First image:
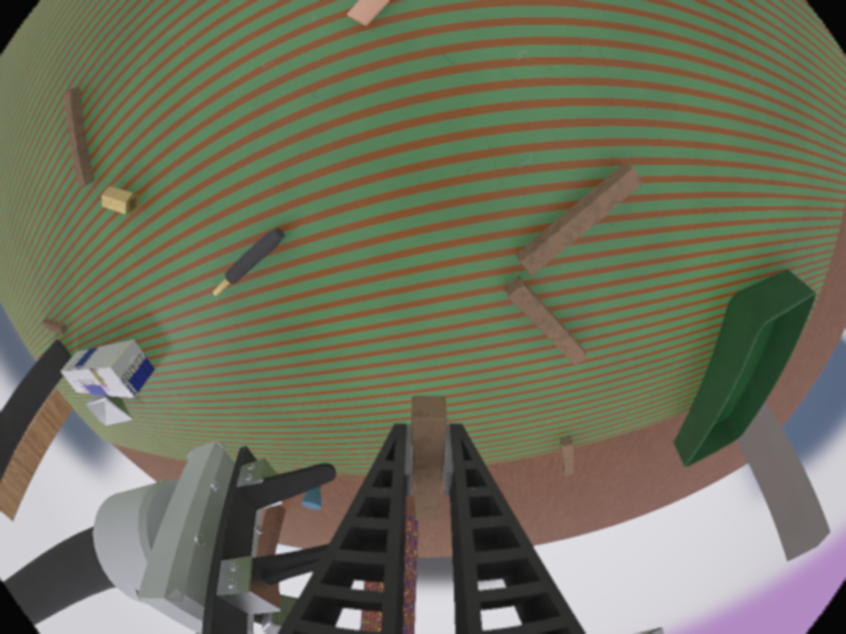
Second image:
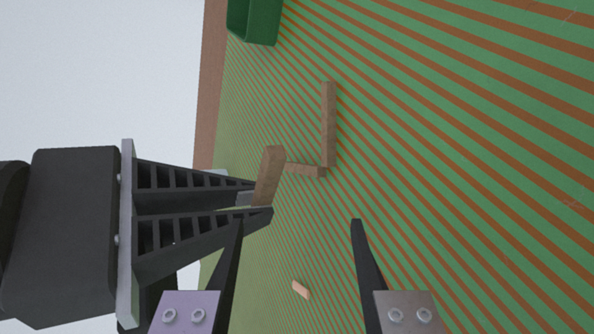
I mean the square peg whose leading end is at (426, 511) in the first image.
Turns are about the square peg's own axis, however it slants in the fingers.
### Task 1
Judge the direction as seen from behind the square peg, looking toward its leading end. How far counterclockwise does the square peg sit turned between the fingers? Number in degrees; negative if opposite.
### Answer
0
